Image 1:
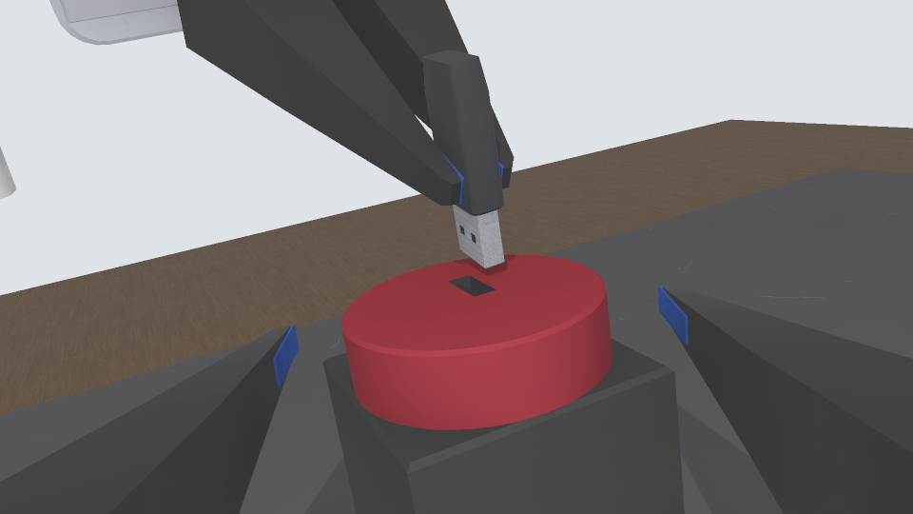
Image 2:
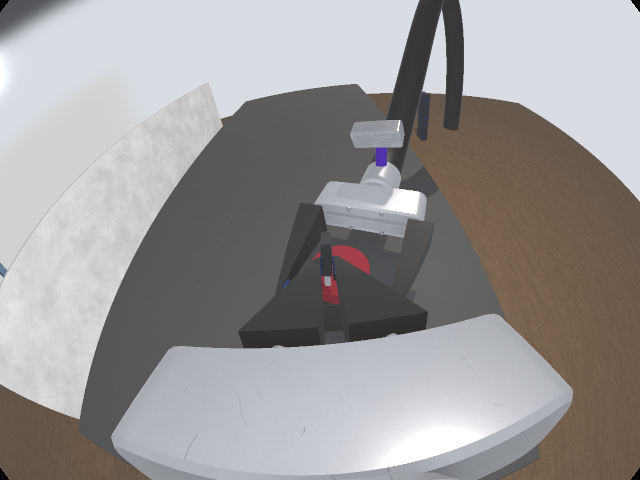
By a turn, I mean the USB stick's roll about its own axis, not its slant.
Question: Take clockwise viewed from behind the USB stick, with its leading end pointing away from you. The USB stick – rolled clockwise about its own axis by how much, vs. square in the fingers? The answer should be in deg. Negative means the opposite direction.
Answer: 4

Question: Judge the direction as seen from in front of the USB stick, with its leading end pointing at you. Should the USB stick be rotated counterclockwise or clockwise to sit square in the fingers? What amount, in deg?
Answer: Clockwise, 4 deg

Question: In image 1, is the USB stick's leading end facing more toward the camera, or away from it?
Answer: Away
